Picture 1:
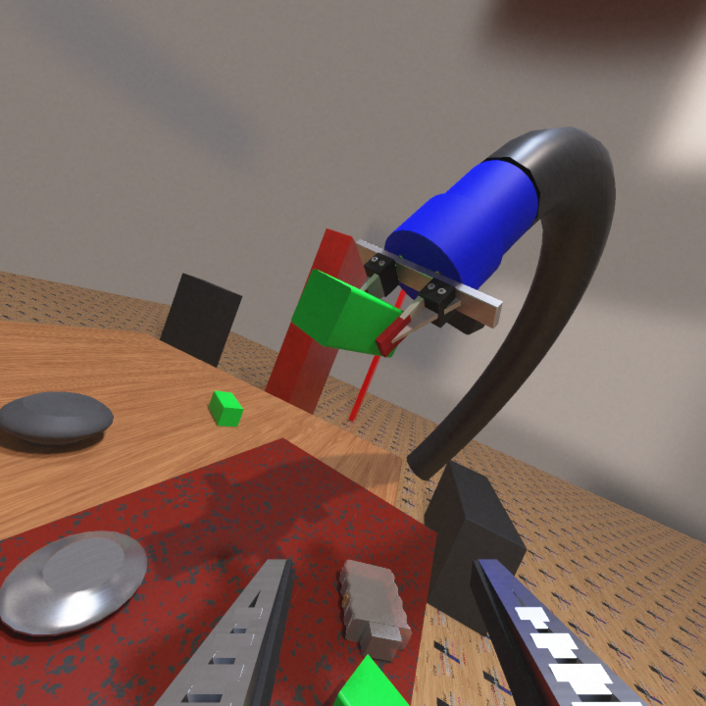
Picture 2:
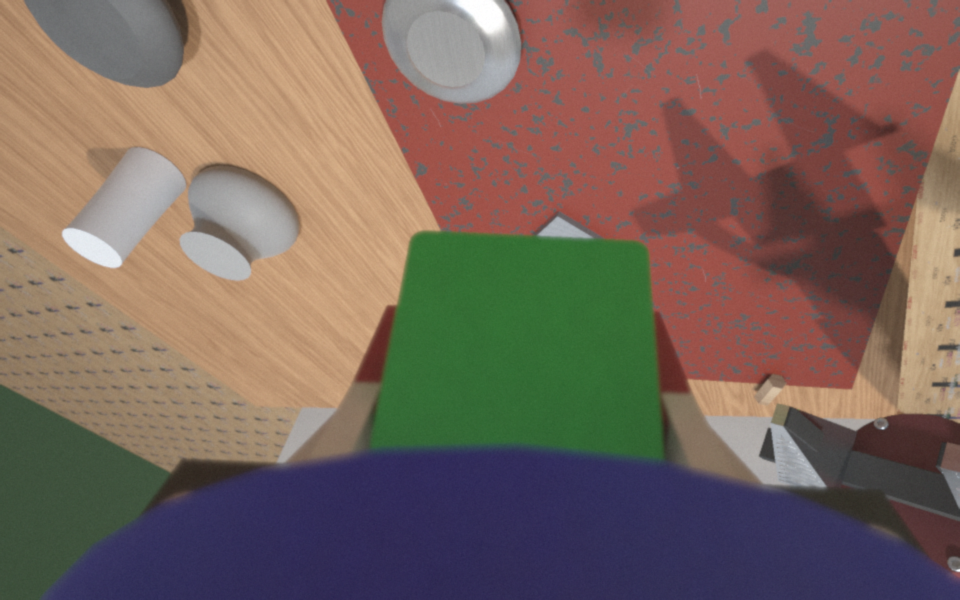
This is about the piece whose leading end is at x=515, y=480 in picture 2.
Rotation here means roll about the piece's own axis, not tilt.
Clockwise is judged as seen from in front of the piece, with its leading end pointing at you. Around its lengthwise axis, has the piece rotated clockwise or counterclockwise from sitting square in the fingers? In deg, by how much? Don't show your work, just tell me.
Counterclockwise, 2 deg
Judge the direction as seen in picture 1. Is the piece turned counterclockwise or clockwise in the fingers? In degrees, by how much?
Counterclockwise, 2 deg
